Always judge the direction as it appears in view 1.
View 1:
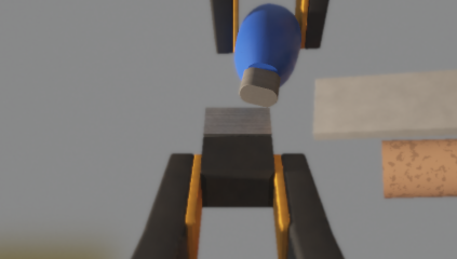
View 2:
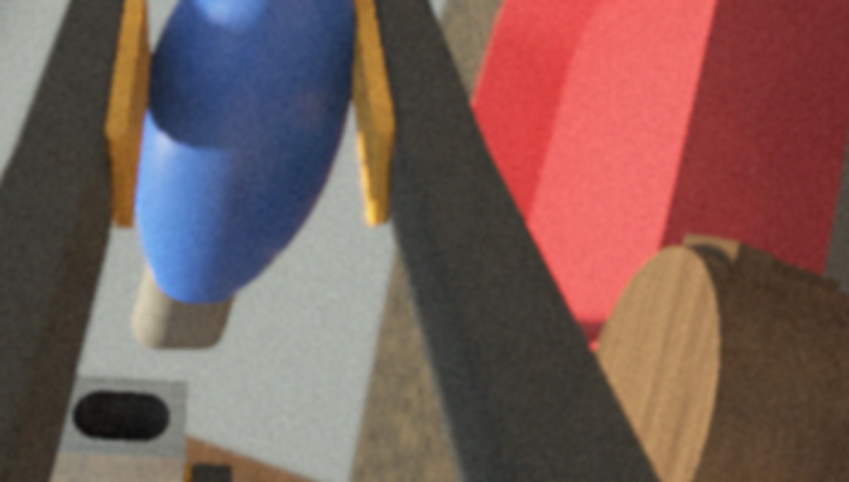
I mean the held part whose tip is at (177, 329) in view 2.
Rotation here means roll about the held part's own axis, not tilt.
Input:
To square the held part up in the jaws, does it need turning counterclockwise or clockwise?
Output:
counterclockwise
